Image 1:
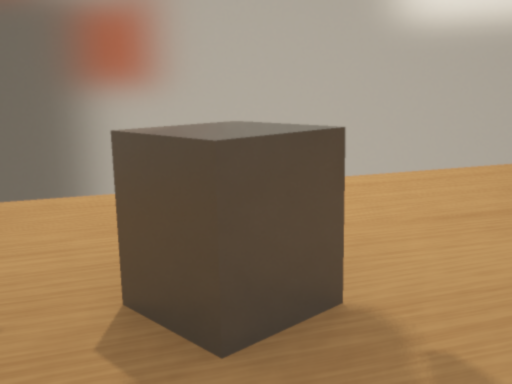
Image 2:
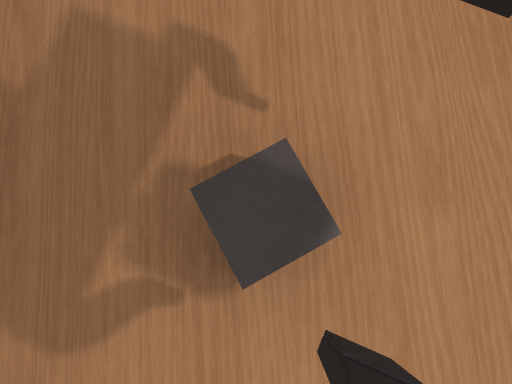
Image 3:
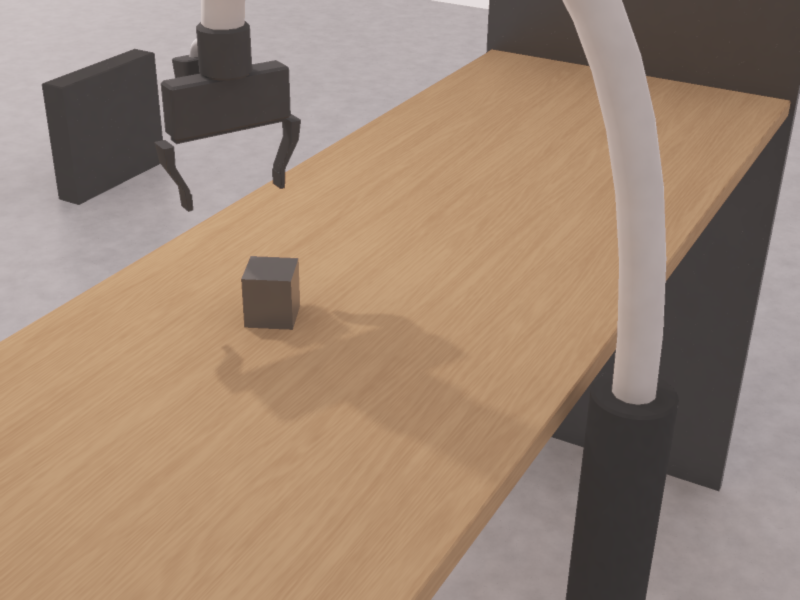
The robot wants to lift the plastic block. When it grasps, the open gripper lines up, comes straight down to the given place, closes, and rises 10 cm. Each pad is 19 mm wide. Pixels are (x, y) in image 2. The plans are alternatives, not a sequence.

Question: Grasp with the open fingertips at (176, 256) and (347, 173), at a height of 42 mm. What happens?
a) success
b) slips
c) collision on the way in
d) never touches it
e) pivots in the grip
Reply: a

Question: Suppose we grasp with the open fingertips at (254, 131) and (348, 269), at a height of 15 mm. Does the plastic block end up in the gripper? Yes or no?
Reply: Yes

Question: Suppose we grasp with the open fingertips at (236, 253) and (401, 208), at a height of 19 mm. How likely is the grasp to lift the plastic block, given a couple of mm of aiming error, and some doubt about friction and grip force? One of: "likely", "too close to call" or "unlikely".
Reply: unlikely

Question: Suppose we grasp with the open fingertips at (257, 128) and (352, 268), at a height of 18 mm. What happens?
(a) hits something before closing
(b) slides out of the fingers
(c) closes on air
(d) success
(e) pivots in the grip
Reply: d

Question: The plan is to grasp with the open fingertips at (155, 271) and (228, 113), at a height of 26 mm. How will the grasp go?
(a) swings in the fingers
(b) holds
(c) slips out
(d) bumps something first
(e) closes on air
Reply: c

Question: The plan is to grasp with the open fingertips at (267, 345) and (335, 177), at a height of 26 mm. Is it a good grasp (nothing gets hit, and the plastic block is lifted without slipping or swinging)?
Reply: No.

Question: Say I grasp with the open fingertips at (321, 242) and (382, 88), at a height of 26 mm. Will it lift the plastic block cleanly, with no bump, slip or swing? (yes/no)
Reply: no

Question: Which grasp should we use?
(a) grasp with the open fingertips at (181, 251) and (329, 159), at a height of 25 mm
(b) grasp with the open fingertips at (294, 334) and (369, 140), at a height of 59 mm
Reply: (a)

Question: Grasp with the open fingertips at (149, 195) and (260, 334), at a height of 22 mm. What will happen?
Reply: The fingers miss it, and close on air.

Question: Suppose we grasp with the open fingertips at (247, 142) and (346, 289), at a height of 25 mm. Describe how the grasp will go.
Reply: It's held firmly, and lifts cleanly.
